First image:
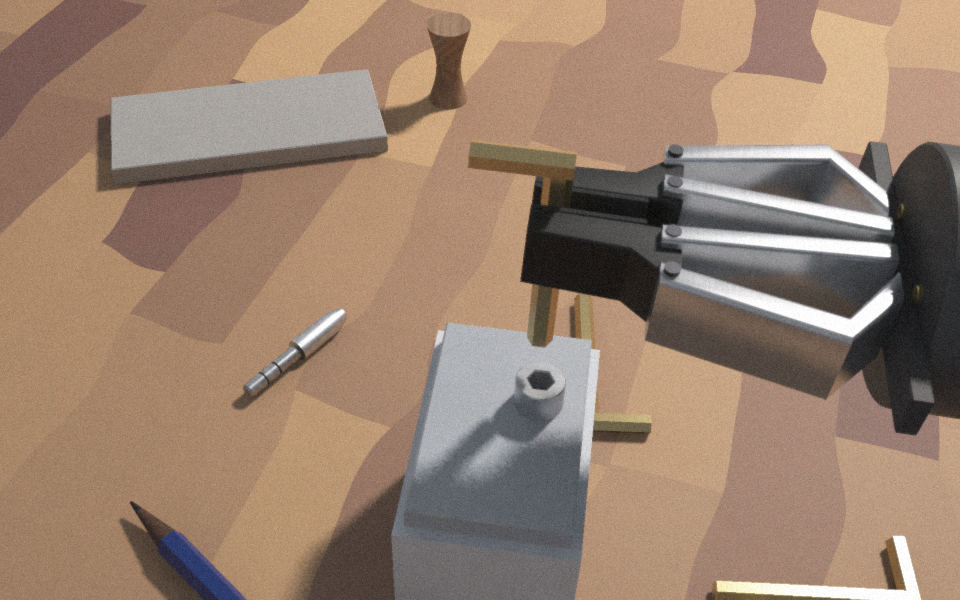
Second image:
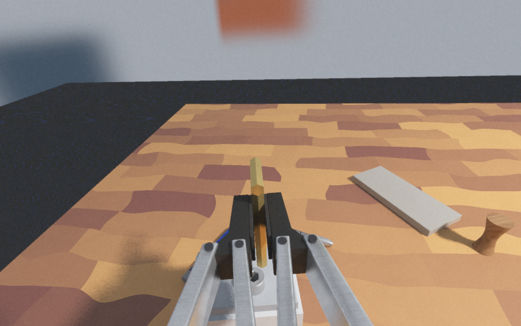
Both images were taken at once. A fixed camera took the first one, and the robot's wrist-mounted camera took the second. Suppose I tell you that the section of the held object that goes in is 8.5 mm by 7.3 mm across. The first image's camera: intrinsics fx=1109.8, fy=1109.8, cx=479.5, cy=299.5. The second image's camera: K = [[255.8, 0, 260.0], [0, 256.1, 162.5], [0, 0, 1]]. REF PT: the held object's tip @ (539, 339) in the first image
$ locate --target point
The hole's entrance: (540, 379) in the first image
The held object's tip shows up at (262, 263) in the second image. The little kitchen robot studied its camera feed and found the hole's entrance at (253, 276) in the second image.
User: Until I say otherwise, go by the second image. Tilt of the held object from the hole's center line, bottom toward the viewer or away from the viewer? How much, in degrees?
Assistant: 0.8 degrees away
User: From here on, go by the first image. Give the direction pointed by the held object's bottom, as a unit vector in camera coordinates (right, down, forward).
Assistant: [-0.04, 0.70, 0.71]
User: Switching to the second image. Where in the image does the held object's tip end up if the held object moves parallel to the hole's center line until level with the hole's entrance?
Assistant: (262, 273)
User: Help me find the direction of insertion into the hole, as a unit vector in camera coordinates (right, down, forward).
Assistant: [0.05, 0.85, 0.53]
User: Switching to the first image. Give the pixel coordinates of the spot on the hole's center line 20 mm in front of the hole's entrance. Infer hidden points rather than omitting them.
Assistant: (544, 338)
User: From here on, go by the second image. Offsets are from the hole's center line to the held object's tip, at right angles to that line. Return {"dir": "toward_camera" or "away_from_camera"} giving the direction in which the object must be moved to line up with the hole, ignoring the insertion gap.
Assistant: {"dir": "toward_camera"}
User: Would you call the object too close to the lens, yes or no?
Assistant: No
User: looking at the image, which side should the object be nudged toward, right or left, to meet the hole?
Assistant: left
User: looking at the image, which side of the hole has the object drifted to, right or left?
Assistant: right
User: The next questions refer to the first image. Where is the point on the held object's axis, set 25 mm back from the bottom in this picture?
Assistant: (546, 285)
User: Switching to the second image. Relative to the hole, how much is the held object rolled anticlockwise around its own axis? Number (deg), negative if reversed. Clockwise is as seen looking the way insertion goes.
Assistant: 0.0
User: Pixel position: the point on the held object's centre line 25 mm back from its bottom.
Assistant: (260, 240)
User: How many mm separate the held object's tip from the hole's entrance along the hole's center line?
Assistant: 11.6 mm
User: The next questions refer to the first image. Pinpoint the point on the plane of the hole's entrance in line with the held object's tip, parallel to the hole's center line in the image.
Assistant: (537, 363)
